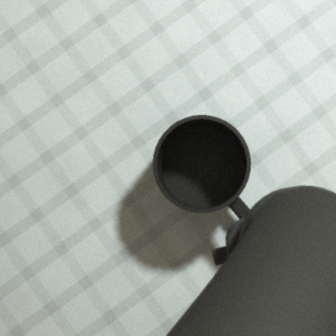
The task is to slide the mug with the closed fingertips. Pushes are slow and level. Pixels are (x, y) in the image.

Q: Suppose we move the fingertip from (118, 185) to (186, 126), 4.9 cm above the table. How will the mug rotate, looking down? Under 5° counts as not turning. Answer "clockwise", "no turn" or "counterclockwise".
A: clockwise
